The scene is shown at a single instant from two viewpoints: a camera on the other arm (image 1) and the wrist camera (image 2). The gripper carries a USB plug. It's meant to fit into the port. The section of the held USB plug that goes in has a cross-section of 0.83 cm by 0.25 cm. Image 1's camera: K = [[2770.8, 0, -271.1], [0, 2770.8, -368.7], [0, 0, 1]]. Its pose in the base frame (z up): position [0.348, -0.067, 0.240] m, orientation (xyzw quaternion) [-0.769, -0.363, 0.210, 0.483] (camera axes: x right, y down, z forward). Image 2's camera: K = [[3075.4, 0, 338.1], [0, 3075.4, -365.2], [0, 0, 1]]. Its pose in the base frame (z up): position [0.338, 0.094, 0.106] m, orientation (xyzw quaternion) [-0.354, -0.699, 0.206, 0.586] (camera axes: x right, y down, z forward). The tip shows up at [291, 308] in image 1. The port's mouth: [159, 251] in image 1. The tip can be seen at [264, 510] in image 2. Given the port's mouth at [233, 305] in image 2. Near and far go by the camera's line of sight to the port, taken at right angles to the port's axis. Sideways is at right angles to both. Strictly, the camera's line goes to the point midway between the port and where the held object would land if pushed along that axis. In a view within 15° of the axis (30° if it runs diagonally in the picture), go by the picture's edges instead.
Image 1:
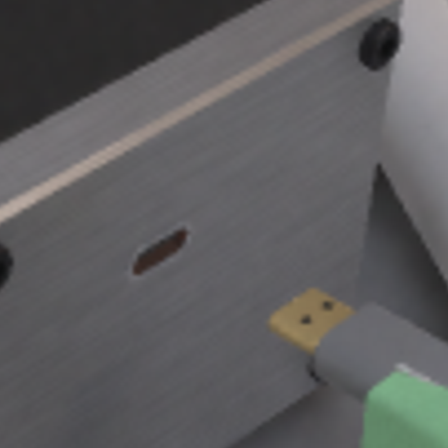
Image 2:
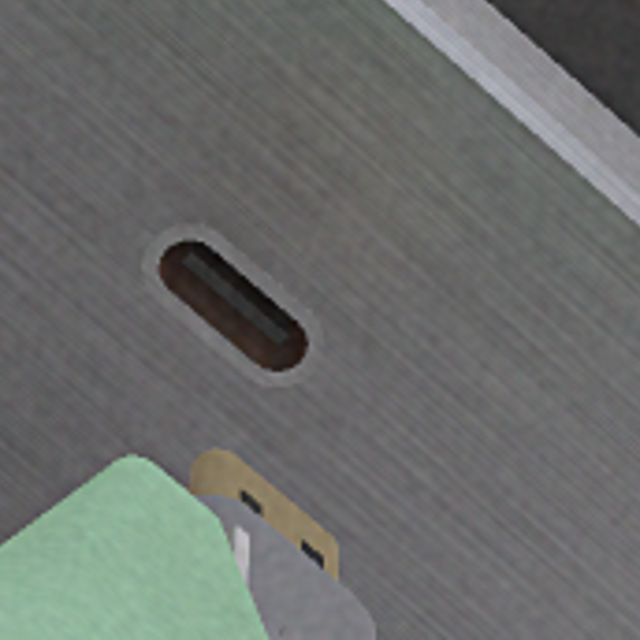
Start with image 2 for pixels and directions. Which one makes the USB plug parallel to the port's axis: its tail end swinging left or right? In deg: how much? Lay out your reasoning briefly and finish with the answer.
Tip at [264, 510]
10 mm back along its center line: [259, 626]
If it were straight, that would be at [244, 634]
The difference has a component of 12.6 px right
At about 23.37 px/mm, that's 12.6 / 23.37 = 0.5 mm
Its tail end leans asin(0.5 / 10) = 3° that way, so its tip points left
Answer: Left, 3°

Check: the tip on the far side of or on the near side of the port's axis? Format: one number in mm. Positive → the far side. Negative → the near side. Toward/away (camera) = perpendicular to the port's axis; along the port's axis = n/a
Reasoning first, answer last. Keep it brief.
Image 2: tip at [264, 510], port at [233, 305]
Image 1: tip at [291, 308], port at [159, 251]
Let g be the gap along the axis, d the offset away from image 2's camera, and s the offset to the right in image 2
s ≈ 3.3 mm
In image 2 it looks 8.7 mm out along the axis: 0.46 g + 0.89 d - 0.02 s = 8.7
In image 1 it looks 14.8 mm out along the axis: 0.88 g + 0.46 d + 0.1 s = 14.8
Solving: g = 15.5 mm, d = 1.9 mm
Answer: 1.9

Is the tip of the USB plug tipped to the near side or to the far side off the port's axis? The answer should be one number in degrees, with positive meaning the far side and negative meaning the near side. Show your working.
Tip at [264, 510]
10 mm back along its center line: [259, 626]
If it were straight, that would be at [244, 634]
The difference has a component of 10.1 px to the near side
At about 20.58 px/mm, that's 10.1 / 20.58 = 0.5 mm
Its tail end leans asin(0.5 / 10) = 3° that way, so its tip points to the far side
Answer: 3
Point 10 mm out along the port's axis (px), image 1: [229, 298]
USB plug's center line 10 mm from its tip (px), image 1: [367, 351]
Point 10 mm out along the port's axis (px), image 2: [213, 403]
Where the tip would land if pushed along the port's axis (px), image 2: [291, 349]
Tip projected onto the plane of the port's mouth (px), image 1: [182, 236]

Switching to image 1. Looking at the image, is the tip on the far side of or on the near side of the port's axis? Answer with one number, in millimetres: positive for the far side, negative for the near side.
2.5

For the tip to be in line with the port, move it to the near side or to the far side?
Near side
